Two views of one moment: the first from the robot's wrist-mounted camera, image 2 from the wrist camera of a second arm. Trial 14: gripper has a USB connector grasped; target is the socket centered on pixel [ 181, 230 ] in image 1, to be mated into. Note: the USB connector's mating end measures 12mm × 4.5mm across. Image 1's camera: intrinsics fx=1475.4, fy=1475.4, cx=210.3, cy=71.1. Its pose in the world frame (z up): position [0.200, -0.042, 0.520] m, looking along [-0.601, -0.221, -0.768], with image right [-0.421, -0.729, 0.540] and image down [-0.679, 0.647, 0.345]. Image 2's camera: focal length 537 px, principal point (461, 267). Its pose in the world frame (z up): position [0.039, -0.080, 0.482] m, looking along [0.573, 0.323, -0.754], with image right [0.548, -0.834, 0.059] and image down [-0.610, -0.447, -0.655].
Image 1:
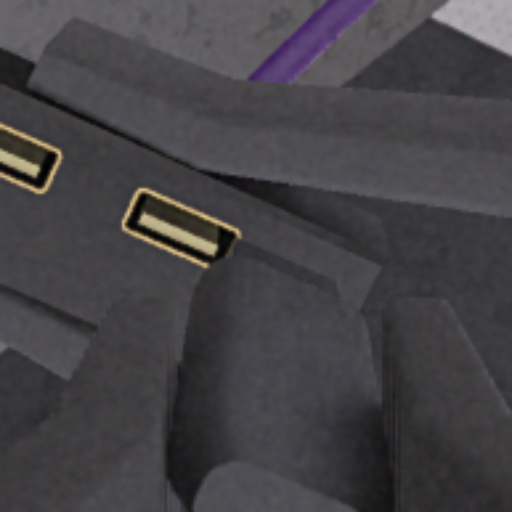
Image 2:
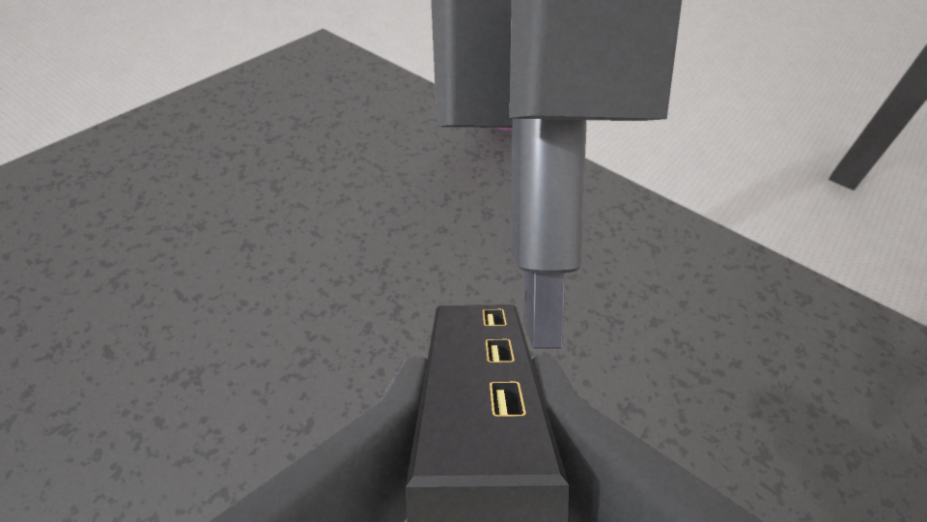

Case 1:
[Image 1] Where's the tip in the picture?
(278, 277)
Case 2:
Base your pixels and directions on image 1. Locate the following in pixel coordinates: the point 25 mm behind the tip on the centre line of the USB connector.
(279, 370)
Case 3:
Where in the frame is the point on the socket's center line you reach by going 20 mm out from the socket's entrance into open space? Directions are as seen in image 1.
(173, 293)
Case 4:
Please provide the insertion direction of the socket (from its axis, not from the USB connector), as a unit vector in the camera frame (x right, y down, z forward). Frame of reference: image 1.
[0.02, -0.22, 0.98]
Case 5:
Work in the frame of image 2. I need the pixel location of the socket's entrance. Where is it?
(506, 397)
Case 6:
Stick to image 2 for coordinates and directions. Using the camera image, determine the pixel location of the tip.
(541, 335)
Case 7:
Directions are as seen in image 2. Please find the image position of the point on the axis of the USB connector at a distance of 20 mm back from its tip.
(544, 209)
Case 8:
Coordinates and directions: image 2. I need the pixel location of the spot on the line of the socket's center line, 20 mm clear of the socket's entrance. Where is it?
(506, 293)
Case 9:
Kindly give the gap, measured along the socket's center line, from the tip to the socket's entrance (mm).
15.9
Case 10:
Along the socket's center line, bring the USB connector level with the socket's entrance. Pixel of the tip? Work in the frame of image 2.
(540, 425)
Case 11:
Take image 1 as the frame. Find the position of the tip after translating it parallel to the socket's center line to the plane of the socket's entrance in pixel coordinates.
(275, 228)
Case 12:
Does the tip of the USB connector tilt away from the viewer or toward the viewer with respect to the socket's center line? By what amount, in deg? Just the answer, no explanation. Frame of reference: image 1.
1 deg away
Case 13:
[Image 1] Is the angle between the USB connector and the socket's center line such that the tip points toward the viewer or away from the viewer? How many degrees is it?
1 deg away
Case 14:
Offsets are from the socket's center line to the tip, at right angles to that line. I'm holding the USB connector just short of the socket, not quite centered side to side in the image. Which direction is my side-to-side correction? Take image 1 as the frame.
Leftward.
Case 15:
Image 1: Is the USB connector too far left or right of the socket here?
right
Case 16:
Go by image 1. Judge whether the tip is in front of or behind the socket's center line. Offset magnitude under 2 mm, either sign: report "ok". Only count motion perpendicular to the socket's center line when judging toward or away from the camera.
ok
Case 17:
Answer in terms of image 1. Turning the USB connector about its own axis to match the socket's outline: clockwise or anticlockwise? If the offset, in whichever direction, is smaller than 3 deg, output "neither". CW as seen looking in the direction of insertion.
neither
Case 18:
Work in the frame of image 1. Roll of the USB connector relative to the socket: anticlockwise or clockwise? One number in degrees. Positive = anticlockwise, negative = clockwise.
+1
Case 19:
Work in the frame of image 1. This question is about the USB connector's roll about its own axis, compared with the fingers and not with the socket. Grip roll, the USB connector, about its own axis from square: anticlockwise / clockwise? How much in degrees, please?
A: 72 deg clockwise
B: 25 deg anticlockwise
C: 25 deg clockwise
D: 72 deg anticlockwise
C
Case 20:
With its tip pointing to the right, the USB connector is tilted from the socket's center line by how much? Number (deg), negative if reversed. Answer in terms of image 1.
+1
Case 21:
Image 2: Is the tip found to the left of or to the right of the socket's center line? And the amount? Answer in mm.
5.8 mm right
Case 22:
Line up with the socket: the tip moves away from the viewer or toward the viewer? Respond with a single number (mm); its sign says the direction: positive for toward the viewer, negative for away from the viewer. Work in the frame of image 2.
-9.3
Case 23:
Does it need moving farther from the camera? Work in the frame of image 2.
Yes.
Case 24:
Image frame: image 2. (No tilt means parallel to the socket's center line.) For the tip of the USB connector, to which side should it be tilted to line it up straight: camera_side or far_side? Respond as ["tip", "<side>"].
["tip", "far_side"]
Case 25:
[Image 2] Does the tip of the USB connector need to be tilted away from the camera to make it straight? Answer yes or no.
yes
